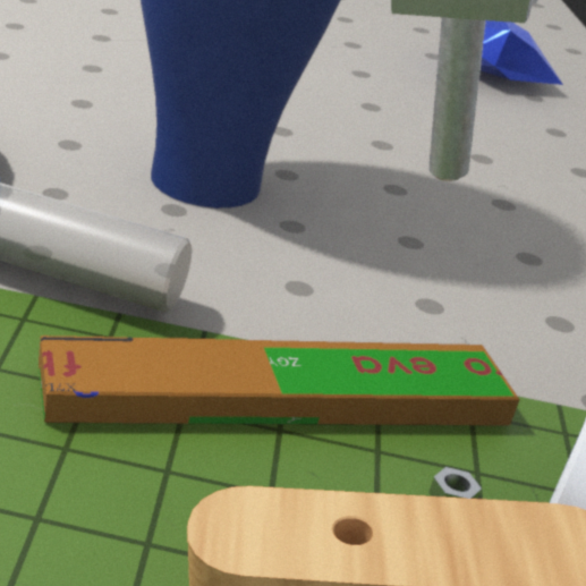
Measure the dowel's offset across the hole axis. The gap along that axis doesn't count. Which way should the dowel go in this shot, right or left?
It should go left.
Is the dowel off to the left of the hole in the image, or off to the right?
It's off to the right.
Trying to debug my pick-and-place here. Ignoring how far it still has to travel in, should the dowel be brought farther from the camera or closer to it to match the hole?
Farther
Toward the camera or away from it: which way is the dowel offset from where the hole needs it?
Toward
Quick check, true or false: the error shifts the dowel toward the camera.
True
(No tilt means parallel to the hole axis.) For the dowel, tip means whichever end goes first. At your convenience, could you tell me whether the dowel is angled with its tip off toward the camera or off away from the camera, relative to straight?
Away
